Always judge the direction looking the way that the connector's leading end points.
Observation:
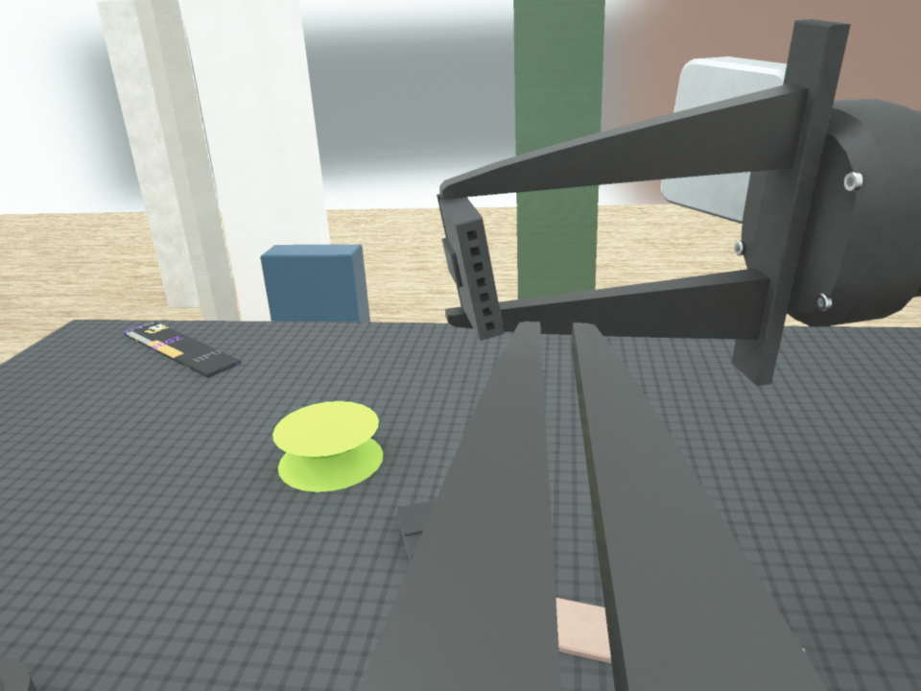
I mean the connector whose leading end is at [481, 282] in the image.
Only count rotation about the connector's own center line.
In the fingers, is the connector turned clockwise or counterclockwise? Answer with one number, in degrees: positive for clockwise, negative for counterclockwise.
10
